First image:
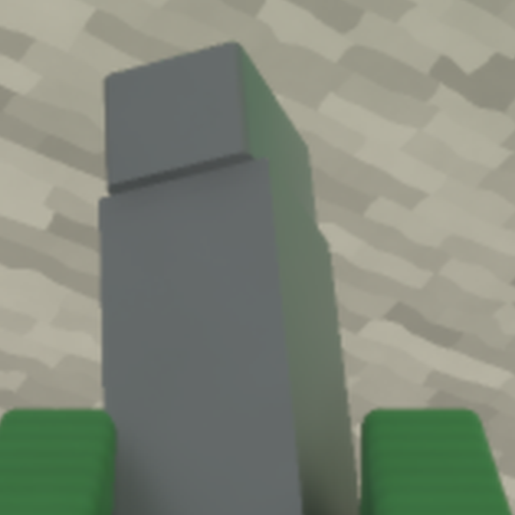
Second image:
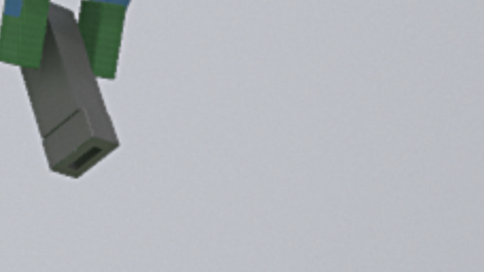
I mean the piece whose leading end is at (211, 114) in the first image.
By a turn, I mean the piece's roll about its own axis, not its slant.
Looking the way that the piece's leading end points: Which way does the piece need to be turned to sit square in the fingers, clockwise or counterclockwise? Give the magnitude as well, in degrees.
19° clockwise
